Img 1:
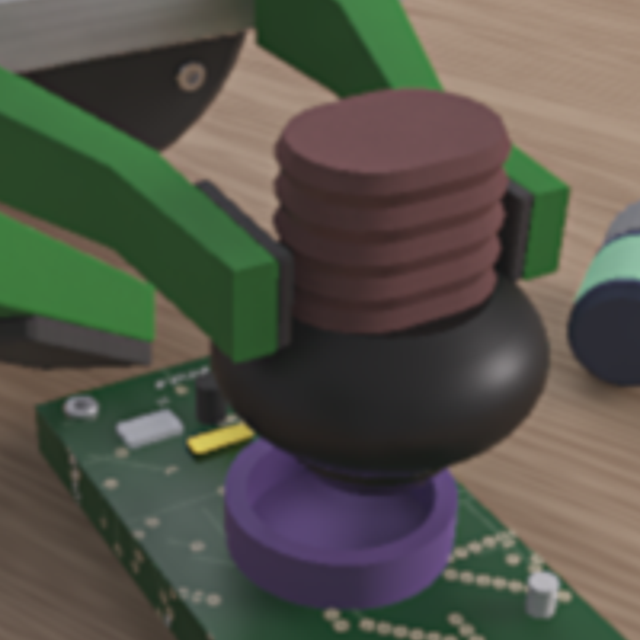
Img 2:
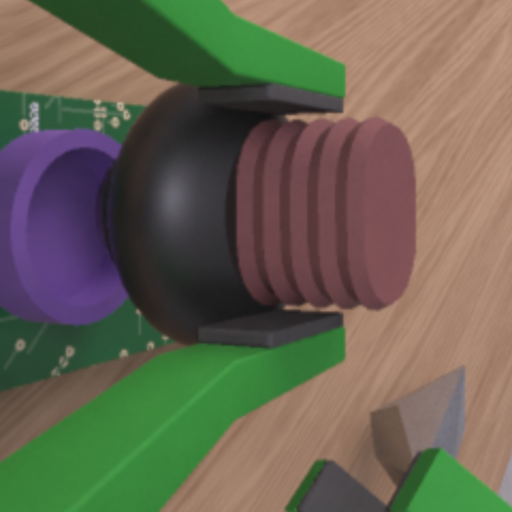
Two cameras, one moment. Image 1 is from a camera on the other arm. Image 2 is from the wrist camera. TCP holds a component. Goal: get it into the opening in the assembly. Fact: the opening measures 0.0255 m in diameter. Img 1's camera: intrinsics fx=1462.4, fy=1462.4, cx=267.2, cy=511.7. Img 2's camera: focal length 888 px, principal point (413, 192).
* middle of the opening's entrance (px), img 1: (341, 488)
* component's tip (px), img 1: (371, 453)
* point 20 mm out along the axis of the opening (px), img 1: (348, 362)
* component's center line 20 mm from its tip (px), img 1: (380, 321)
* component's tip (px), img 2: (134, 211)
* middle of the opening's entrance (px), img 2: (87, 226)
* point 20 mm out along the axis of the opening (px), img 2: (191, 228)
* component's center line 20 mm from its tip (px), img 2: (241, 212)
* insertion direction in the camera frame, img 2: [-0.93, 0.00, 0.37]
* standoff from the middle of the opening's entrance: 7.0 mm
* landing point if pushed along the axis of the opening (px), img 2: (100, 210)
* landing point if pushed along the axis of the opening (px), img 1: (368, 495)
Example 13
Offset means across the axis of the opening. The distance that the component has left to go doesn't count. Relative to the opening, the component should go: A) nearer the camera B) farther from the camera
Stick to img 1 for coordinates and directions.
B
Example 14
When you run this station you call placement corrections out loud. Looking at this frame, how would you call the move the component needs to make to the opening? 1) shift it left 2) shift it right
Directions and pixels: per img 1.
1
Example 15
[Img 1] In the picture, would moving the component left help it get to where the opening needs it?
Yes
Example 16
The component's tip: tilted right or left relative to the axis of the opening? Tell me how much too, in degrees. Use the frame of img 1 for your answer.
0°
